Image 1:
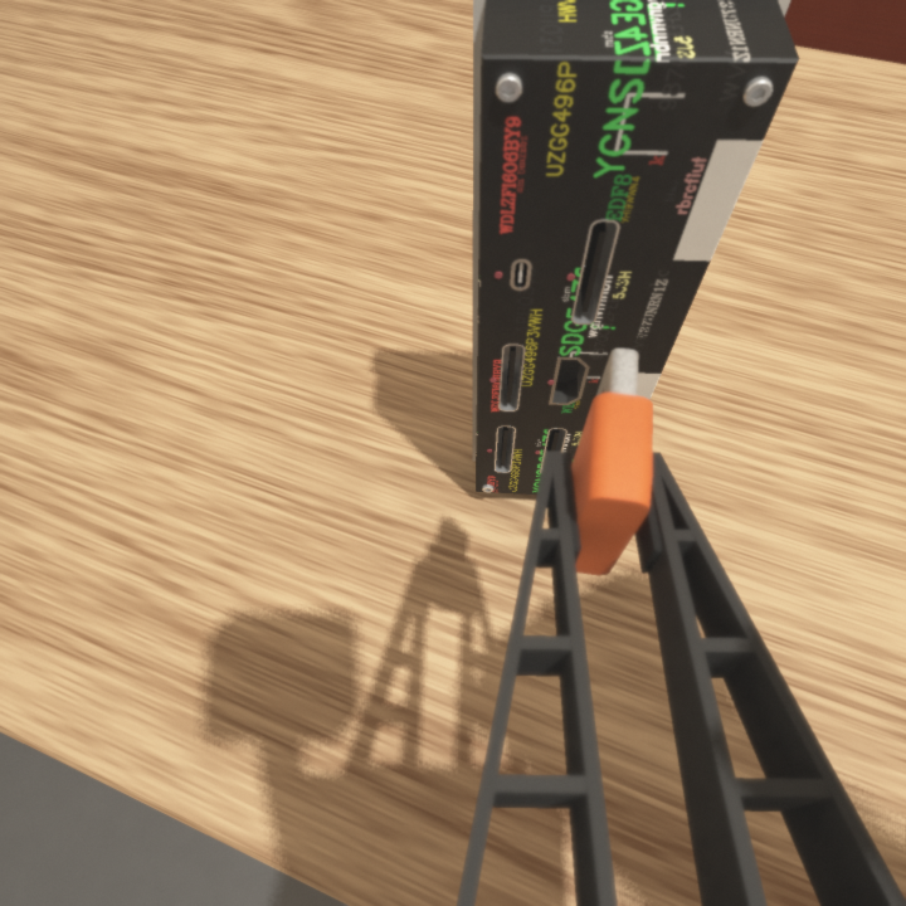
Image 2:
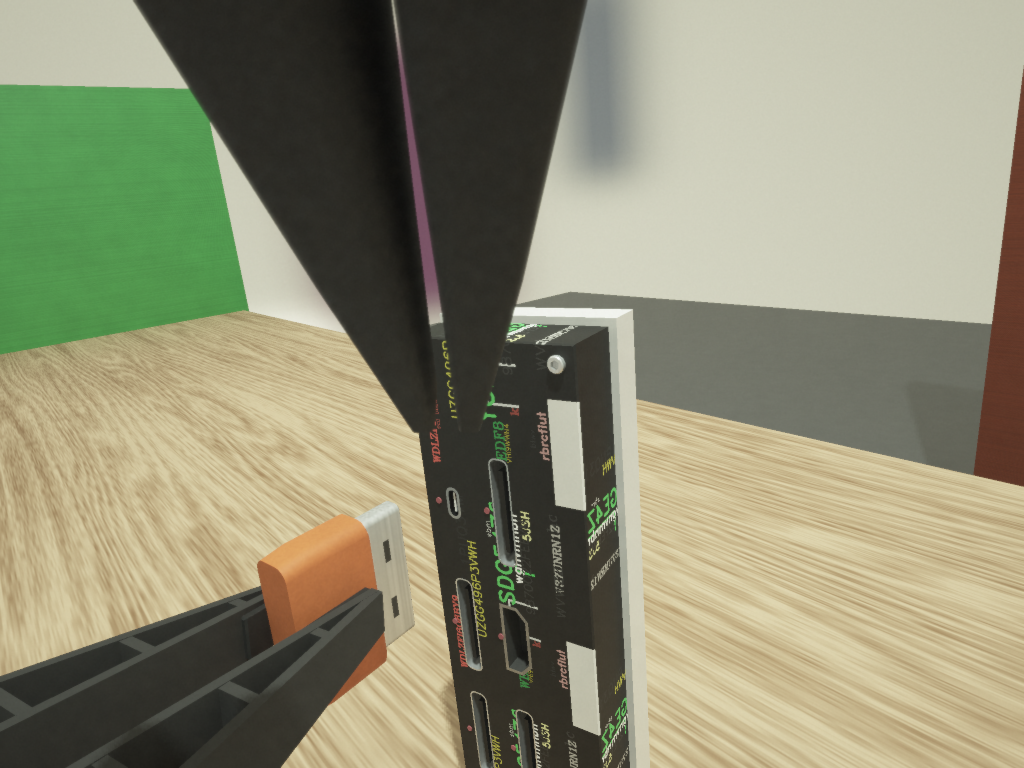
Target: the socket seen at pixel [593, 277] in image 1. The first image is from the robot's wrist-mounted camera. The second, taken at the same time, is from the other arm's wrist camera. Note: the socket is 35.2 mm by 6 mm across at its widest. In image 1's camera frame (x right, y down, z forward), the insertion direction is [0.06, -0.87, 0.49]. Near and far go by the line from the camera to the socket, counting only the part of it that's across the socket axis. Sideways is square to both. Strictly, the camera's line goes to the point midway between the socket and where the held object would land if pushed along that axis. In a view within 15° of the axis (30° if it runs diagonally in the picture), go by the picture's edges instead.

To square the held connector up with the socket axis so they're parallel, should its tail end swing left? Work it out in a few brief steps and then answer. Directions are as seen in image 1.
Leading end at (607, 400)
30 mm back along its center line: (600, 529)
If it were straight, that would be at (616, 530)
The difference has a component of 15.8 px left
At about 5.42 px/mm, that's 15.8 / 5.42 = 2.9 mm
Its tail end leans asin(2.9 / 30) = 6° that way, so its leading end points right
Final answer: no
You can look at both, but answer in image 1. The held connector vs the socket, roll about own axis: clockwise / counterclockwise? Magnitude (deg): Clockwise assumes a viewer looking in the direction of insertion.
1 degree clockwise
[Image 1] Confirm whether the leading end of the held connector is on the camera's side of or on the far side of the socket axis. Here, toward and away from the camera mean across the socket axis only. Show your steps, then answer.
Image 1: leading end at (607, 400), socket at (593, 277)
Image 2: leading end at (400, 564), socket at (503, 514)
Let g be the gap along the axis, d the offset away from image 1's camera, and s the offset to the right in image 1
s ≈ 1.4 mm
In image 1 it looks 25.5 mm out along the axis: 0.7 g + 0.71 d = 25.5
In image 2 it looks -6.4 mm across the axis (down is positive): 0.87 d + 0.49 s = -6.4
Solving: g = 44.7 mm, d = -8.1 mm
Final answer: camera's side
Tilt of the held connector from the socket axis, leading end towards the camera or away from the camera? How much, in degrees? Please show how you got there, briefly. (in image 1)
If it were straight, the held connector would be seen about 56° from end-on
It's seen about 54° from end-on
Its tail end leans 56 - 54 = 2° towards the camera, so its leading end points away from the camera
Final answer: 2 degrees away
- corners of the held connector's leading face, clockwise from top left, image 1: (612, 346), (640, 349), (603, 443), (581, 440)
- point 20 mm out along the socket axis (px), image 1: (596, 337)
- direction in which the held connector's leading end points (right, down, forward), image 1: [0.16, -0.86, 0.48]
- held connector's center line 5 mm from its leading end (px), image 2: (385, 575)
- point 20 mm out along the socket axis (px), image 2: (464, 546)
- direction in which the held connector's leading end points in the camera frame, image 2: [0.61, -0.27, 0.74]
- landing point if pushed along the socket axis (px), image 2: (499, 489)
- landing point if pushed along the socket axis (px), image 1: (597, 252)
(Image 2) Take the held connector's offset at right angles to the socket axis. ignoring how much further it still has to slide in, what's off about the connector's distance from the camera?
it's too close
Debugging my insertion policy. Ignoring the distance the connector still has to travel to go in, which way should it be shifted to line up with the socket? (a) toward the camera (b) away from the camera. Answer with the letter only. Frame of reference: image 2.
b
